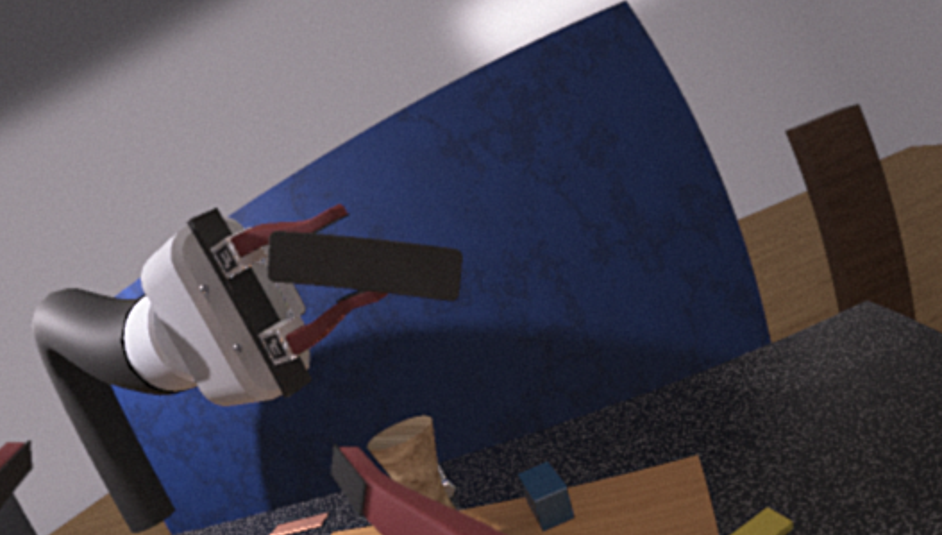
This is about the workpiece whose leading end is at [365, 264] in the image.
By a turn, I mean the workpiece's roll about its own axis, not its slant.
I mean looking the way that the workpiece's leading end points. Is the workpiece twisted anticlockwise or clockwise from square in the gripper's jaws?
Anticlockwise
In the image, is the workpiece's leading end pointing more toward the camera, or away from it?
Toward
